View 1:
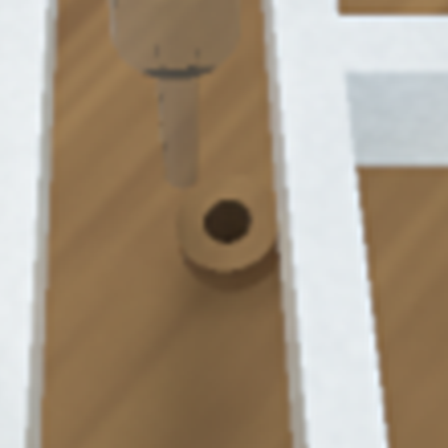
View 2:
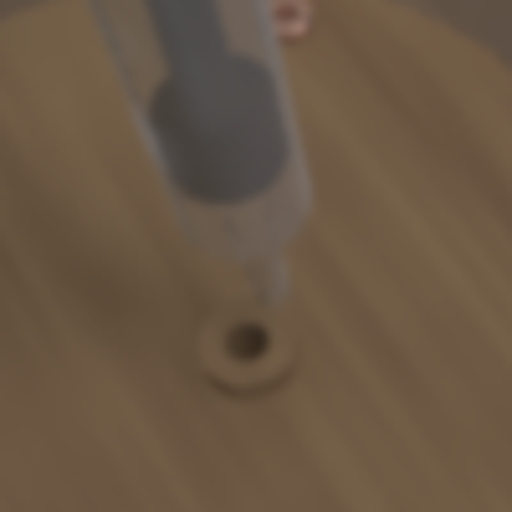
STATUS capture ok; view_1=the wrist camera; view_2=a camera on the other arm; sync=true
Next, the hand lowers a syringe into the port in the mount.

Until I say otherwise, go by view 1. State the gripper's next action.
Tilt the syringe's upper end 8° left, pivoting on its tip. Shift the syringe 3 mm right and 3 mm to the near side. Then guide it straight in.
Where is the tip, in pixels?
[181, 173]
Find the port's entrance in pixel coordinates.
[227, 221]
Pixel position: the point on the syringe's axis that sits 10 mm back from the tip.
[178, 99]
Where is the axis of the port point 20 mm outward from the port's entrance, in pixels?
[191, 80]
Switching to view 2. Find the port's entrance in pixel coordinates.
[247, 341]
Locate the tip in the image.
[272, 291]
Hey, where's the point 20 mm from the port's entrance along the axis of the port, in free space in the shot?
[214, 225]
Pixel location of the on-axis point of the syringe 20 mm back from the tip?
[242, 196]
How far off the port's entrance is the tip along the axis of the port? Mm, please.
5 mm
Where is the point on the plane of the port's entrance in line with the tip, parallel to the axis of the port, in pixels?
[278, 315]
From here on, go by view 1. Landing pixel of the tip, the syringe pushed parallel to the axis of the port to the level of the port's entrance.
[190, 203]
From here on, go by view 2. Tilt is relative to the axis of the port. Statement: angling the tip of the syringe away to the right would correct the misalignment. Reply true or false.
false
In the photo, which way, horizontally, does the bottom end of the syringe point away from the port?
Right
